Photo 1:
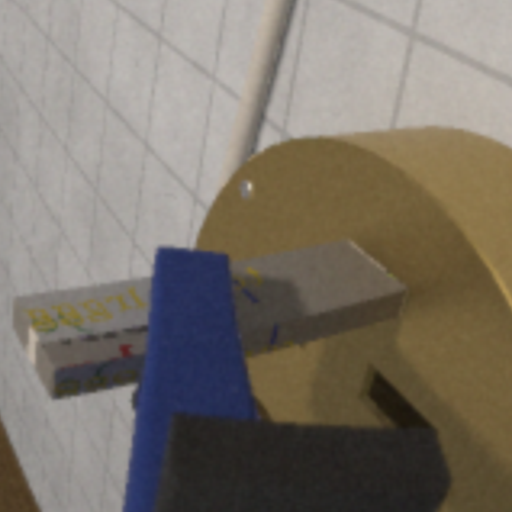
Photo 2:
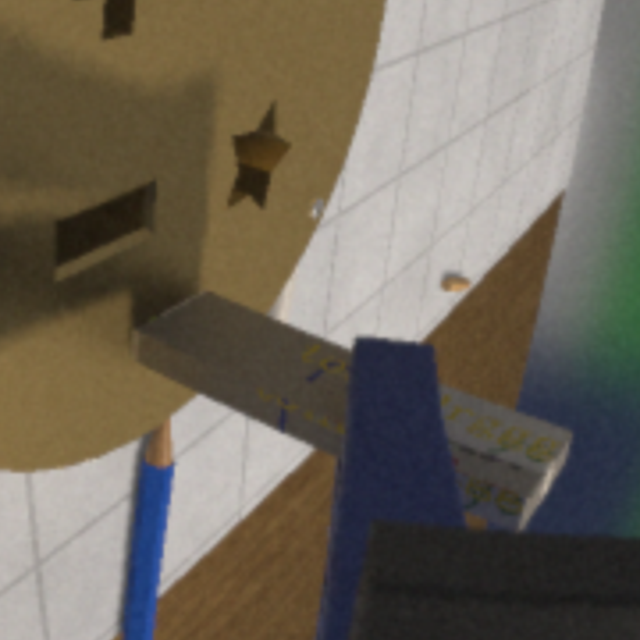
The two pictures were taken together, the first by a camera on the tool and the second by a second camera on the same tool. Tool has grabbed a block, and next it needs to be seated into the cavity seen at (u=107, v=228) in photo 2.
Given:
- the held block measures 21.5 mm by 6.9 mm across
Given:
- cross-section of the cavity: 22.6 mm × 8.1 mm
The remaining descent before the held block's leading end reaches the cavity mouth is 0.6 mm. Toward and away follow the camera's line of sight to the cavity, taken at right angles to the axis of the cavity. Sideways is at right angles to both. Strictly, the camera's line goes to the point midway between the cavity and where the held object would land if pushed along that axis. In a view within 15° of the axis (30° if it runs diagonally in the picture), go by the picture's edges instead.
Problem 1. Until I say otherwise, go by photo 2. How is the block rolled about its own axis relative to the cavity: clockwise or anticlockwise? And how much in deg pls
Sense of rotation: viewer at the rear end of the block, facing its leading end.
0 degrees

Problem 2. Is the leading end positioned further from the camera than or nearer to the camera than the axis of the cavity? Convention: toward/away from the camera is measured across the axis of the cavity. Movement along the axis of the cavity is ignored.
further

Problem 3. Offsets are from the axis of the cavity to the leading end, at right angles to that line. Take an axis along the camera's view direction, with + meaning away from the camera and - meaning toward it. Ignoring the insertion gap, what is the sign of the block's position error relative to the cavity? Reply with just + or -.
+

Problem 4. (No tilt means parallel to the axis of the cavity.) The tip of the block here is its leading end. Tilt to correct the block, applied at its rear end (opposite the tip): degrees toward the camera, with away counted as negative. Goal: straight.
-2°

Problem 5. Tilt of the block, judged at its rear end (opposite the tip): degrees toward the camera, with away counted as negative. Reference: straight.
2°
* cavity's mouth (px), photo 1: (396, 414)
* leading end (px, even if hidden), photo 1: (375, 275)
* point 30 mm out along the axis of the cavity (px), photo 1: (279, 449)
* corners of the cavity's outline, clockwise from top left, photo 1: (371, 370), (433, 432), (422, 459), (362, 397)
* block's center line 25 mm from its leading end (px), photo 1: (280, 298)
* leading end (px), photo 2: (168, 323)
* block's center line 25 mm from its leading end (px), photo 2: (276, 372)
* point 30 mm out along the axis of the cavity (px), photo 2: (257, 290)
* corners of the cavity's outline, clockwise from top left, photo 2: (61, 226), (151, 188), (149, 230), (61, 272)
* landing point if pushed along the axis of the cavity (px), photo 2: (166, 322)
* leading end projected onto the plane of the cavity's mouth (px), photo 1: (377, 275)
